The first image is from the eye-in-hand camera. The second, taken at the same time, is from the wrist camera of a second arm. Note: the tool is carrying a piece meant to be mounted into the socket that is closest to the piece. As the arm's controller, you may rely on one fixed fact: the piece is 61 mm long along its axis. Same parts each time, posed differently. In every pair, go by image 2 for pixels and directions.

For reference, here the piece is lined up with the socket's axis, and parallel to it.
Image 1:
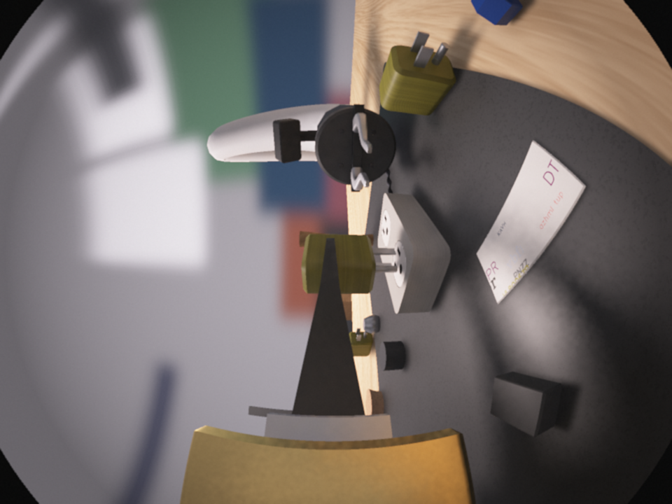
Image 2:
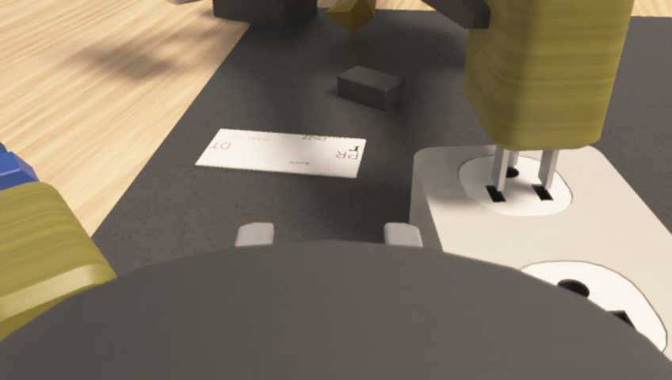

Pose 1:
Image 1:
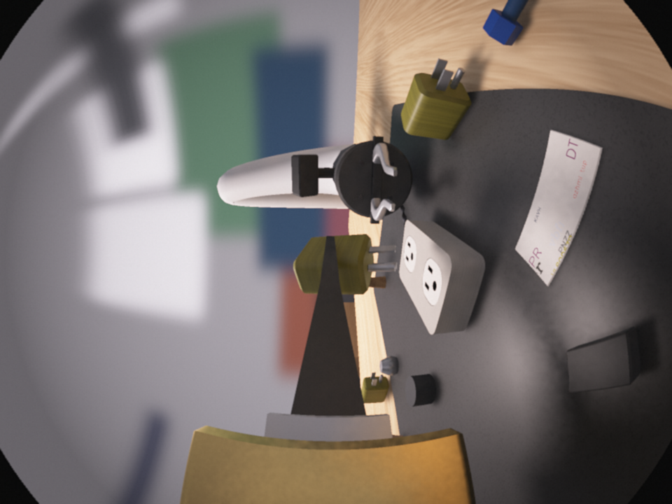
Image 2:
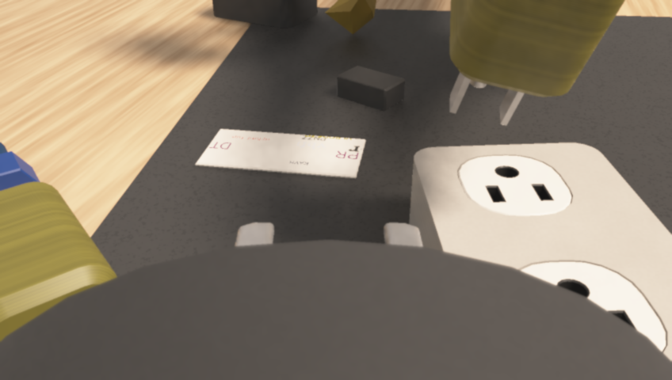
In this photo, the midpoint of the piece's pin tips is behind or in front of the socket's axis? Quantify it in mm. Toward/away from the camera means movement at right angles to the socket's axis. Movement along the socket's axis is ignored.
6 mm in front
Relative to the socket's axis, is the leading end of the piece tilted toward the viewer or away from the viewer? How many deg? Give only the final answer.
13° away
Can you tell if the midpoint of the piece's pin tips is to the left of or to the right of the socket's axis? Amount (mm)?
12 mm left
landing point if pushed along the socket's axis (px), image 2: (465, 186)
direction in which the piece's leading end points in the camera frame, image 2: [-0.18, 0.63, 0.75]
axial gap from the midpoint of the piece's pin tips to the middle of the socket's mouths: 26 mm

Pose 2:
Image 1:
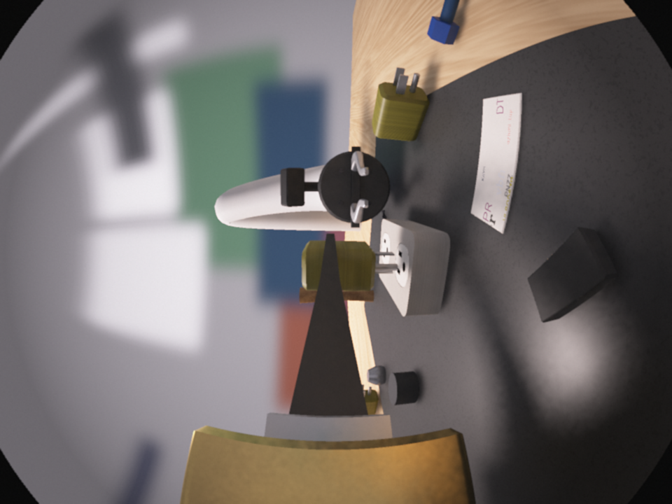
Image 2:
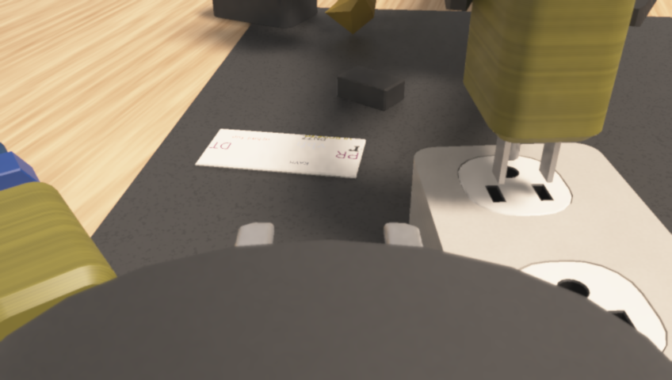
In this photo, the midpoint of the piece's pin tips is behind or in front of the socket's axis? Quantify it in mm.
0 mm
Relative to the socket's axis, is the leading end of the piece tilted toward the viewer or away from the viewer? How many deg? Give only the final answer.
0°
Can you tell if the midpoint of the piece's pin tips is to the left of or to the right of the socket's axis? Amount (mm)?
0 mm
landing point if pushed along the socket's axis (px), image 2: (513, 182)
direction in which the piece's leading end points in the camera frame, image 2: [0.01, 0.84, 0.54]
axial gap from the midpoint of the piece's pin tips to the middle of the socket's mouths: 5 mm
